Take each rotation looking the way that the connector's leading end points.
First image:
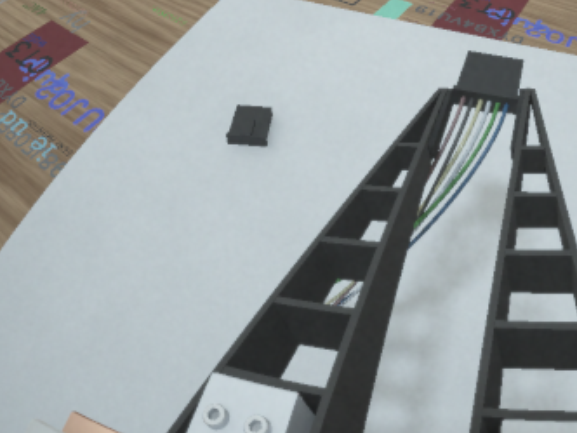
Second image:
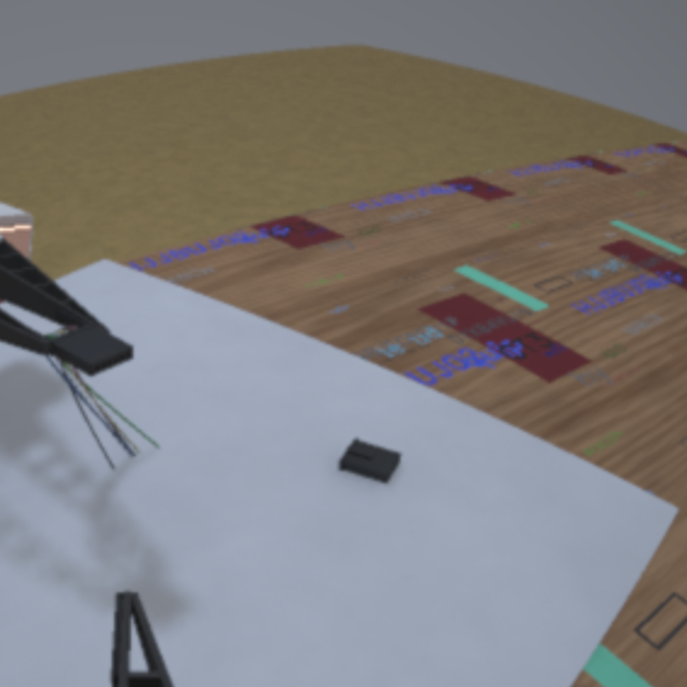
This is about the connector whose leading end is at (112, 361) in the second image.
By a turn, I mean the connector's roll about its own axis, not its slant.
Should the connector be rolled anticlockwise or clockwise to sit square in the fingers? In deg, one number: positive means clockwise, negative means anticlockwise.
-11
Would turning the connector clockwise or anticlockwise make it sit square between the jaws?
anticlockwise
